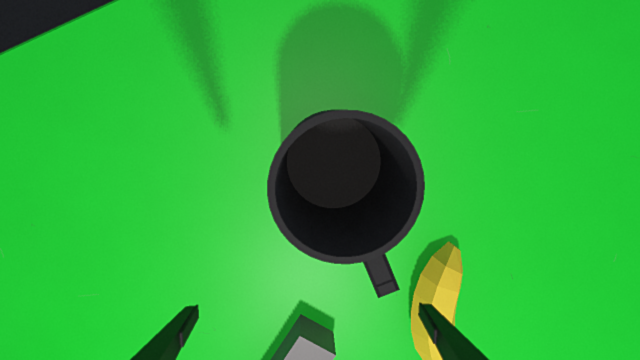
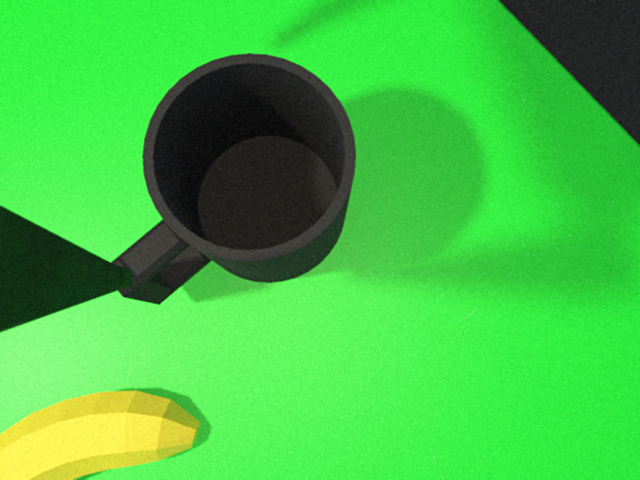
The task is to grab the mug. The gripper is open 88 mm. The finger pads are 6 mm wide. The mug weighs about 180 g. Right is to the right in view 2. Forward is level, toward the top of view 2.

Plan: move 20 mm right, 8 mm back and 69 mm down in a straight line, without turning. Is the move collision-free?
Yes
